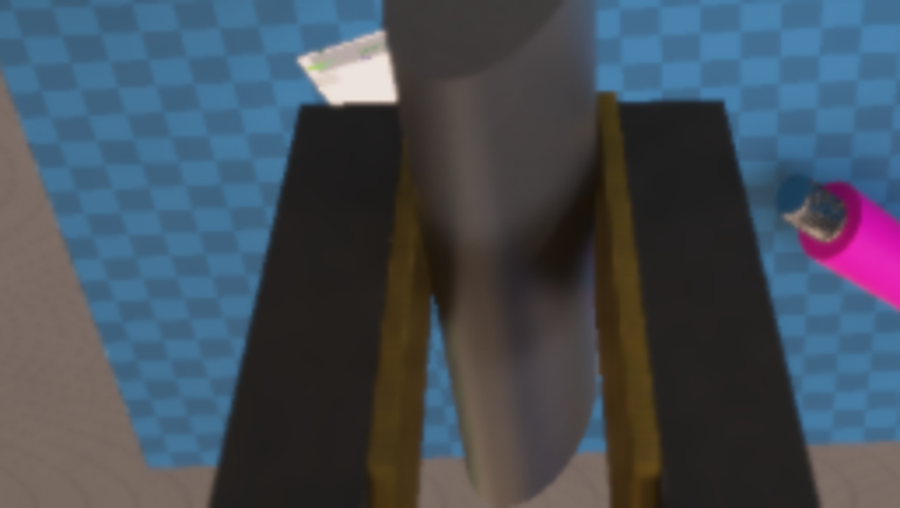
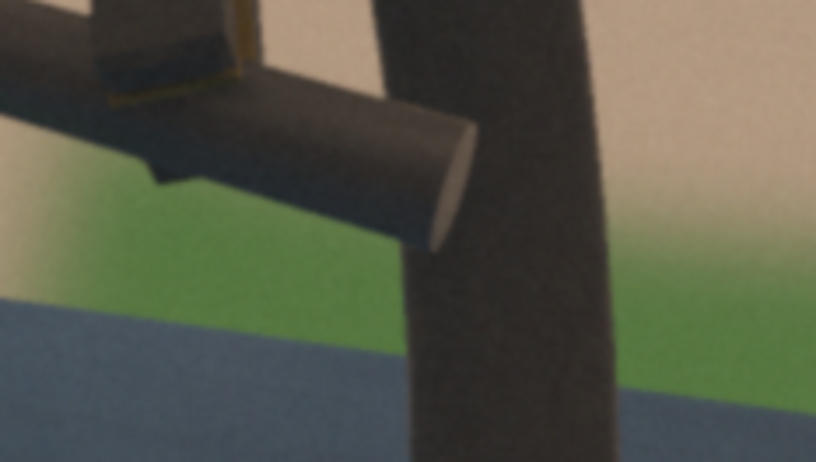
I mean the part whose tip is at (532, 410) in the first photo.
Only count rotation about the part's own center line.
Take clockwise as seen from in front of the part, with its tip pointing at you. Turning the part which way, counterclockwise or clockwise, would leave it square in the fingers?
Clockwise
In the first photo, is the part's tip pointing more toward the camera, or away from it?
Away
